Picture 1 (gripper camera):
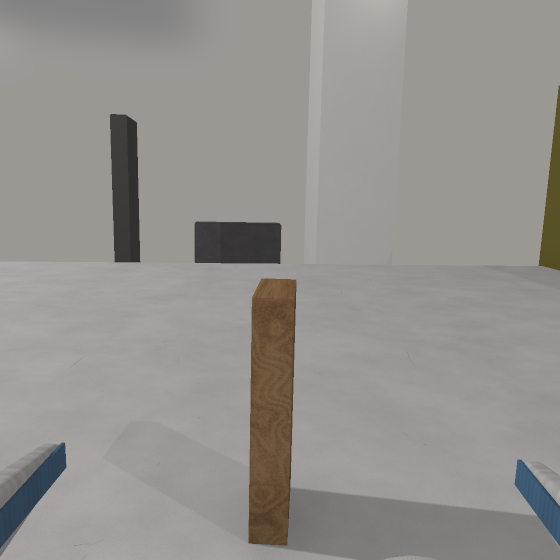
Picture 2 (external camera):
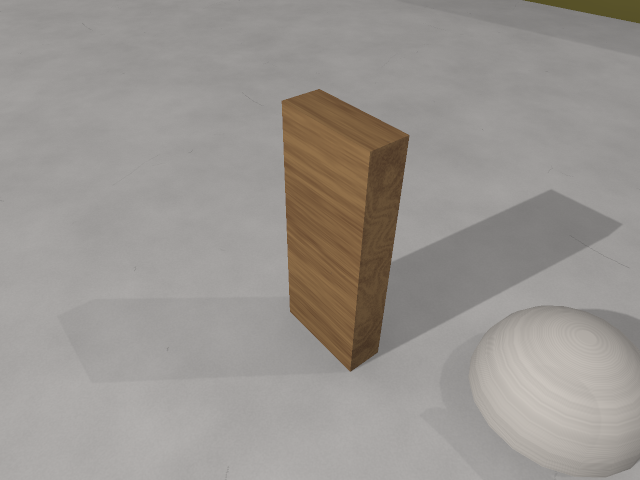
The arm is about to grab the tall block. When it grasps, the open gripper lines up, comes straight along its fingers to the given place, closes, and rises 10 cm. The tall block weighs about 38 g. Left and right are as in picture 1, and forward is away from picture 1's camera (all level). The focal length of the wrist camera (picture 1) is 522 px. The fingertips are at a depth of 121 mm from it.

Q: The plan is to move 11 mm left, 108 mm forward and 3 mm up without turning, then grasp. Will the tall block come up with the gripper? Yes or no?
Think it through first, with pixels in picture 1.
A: Open fingertips: (141, 323) and (380, 330)
Their height above the table: 79 mm
Way in: clear.
The fingers overlap it by 34 mm from their tips.
Width at the pads: 15 mm
Once gripped, the pads press on it head-on.
Weight: about 38 g
Center of mass: (273, 404)
The pads can hold that.
Answer: Yes

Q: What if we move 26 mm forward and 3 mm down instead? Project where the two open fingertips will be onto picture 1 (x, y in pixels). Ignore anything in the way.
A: (103, 419) and (472, 432)

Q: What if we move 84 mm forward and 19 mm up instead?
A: (151, 298) and (422, 306)

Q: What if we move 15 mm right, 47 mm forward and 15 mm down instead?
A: (173, 424) and (494, 436)
